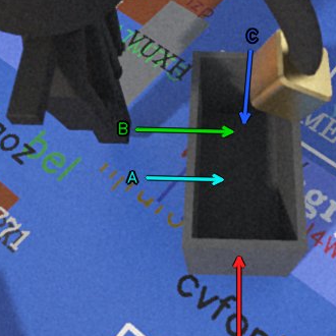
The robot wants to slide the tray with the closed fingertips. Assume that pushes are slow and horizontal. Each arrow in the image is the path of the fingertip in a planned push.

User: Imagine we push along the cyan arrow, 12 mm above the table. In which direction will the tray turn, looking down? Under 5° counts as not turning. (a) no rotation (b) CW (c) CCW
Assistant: a

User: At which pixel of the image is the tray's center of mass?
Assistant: (240, 169)

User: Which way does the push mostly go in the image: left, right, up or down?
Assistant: right

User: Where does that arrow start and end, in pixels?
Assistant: From (147, 177) to (221, 179)
